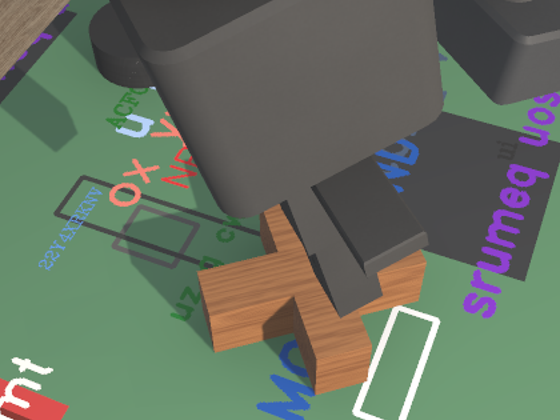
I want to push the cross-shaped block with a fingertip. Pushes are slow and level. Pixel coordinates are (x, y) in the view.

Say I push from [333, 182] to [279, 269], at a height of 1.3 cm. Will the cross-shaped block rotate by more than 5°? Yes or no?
Yes
